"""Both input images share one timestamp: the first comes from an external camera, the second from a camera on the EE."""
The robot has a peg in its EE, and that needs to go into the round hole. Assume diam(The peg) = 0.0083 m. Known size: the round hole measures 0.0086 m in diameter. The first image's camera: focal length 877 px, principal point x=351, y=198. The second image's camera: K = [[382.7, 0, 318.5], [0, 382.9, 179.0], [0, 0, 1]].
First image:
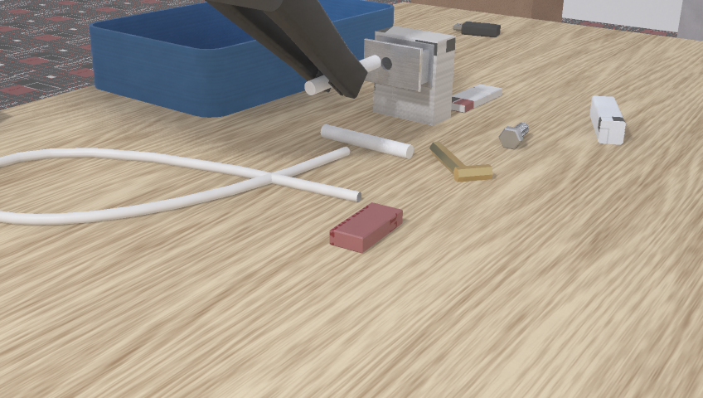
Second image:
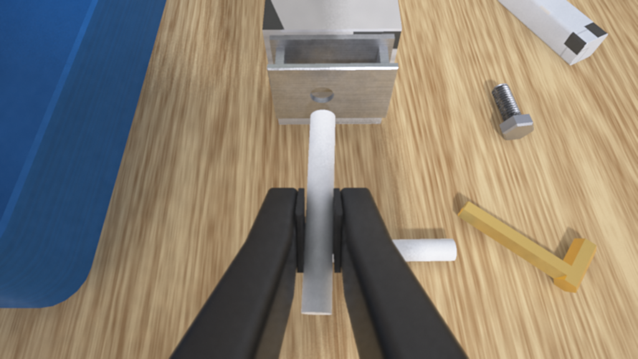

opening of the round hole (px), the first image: x=386, y=63
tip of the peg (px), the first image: x=375, y=61
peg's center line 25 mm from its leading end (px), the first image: x=350, y=71
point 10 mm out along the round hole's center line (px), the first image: x=377, y=66
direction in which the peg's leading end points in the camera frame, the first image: [0.62, -0.35, 0.70]
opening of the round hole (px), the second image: x=321, y=95
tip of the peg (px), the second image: x=322, y=116
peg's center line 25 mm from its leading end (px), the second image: x=320, y=185
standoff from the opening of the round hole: 12 mm
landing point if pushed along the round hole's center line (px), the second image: x=322, y=88
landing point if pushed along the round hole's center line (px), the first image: x=386, y=58
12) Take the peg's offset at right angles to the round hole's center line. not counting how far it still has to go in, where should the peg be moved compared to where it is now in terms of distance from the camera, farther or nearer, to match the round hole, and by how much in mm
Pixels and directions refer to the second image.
farther, 4 mm
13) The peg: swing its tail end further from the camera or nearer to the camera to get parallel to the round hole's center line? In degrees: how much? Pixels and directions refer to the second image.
4 deg nearer
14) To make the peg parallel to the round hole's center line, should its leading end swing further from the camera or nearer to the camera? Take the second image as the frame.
further
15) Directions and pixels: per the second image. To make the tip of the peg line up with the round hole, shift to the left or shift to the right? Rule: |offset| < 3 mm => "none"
none
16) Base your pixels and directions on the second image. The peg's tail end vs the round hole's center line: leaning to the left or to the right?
left
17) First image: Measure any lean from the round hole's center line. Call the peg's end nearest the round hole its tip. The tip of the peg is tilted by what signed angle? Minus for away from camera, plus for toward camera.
+3°
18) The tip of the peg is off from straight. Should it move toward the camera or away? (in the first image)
away
